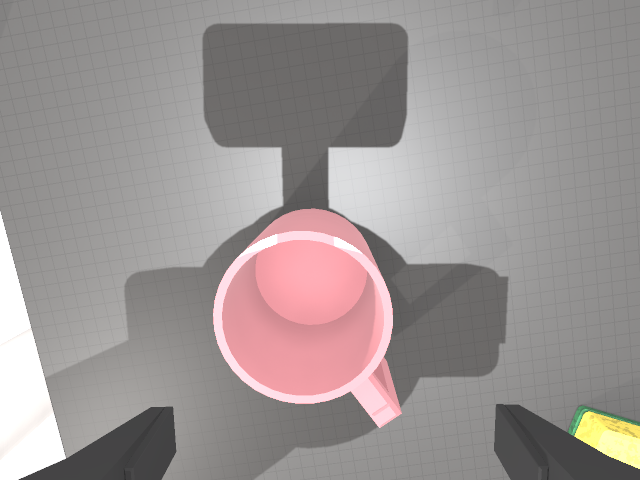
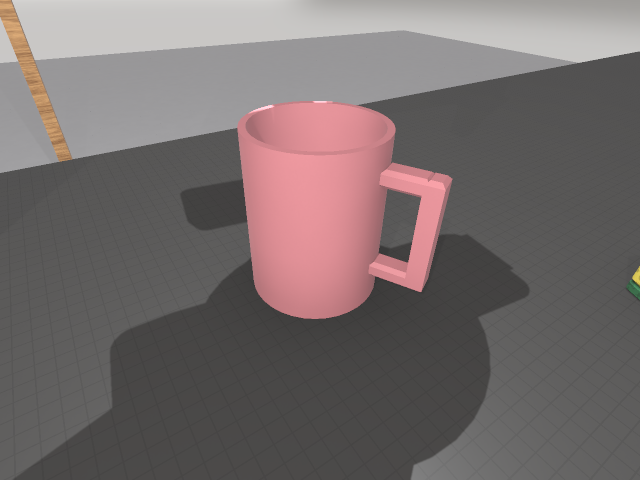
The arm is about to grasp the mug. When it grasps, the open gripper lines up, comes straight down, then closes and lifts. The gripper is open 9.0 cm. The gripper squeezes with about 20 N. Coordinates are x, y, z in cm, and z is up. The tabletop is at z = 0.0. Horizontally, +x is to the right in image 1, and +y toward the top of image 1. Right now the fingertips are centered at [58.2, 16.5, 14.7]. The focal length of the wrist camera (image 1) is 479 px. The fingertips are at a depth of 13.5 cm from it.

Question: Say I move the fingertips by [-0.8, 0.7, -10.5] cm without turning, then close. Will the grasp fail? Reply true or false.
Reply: false

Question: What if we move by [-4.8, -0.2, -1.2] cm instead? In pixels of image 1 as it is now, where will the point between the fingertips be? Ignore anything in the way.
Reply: [178, 412]

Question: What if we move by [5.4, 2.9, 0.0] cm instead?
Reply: [534, 331]
